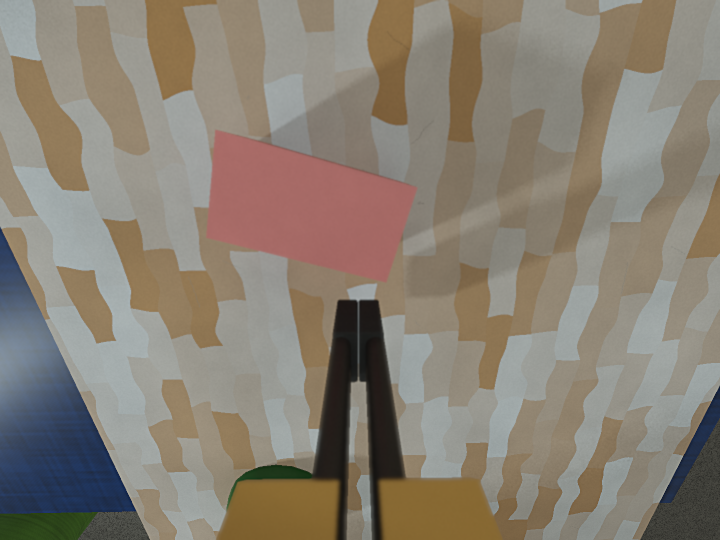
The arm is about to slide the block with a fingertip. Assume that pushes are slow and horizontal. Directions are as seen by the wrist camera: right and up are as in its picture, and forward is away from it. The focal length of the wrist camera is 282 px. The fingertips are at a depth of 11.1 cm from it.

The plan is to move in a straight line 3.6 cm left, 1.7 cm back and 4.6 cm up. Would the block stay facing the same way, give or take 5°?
No

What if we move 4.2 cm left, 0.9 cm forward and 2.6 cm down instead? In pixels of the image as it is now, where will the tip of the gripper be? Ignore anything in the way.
(261, 379)

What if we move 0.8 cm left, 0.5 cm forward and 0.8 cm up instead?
(339, 299)
